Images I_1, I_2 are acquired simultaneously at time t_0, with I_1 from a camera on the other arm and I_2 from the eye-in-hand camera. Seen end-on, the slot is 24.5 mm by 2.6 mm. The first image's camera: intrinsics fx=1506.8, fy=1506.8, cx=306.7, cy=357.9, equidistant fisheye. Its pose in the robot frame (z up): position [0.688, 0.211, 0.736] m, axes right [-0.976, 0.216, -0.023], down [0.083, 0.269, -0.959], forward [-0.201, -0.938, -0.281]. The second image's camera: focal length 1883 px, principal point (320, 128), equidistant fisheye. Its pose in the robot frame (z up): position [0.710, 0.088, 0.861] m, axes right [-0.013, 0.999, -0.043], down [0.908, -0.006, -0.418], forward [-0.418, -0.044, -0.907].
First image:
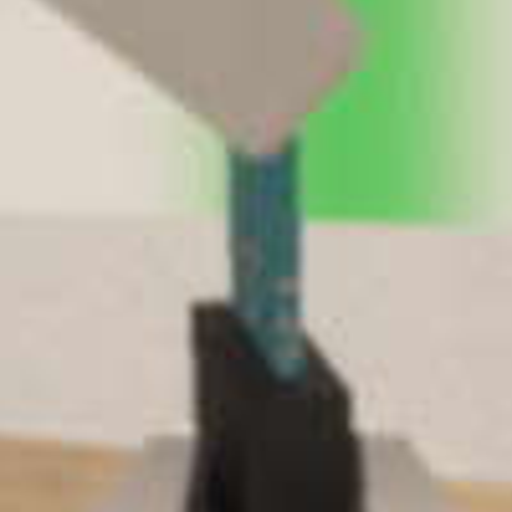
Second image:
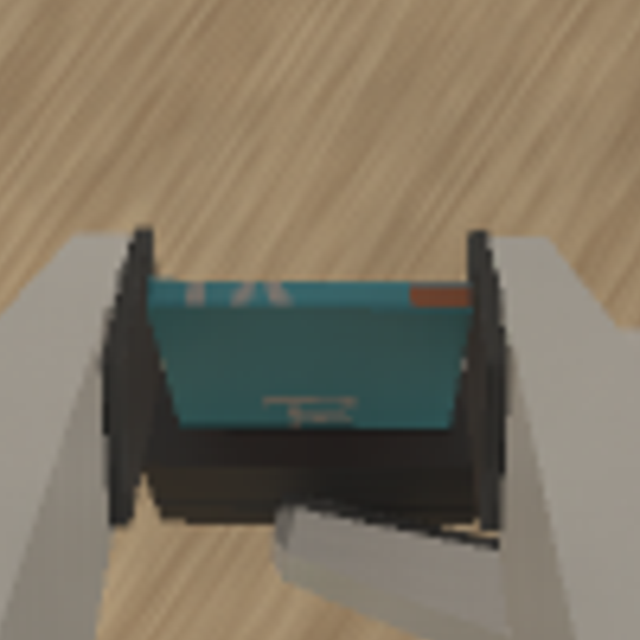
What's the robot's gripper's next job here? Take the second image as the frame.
It's lined up and straight, so slide it straight in.

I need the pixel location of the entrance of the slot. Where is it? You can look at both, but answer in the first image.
(263, 342)

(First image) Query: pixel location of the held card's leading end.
(263, 339)

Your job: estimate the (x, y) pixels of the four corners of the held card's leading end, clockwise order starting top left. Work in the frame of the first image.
(230, 305), (251, 303), (302, 379), (278, 381)

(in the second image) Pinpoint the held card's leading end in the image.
(314, 416)

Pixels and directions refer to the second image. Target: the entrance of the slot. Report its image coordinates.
(314, 417)

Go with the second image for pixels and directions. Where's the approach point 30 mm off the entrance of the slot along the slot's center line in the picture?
(309, 305)

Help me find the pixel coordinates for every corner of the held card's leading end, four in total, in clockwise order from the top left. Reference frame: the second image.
(181, 403), (448, 405), (449, 428), (180, 425)

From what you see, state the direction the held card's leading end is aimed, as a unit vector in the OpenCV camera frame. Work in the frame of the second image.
[0.01, 0.42, 0.91]

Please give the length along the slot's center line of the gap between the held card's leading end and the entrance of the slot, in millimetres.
0.3 mm

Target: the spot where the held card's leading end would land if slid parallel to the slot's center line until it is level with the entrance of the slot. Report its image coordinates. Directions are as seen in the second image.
(314, 417)

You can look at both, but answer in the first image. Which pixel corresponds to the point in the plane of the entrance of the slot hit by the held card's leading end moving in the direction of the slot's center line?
(263, 342)
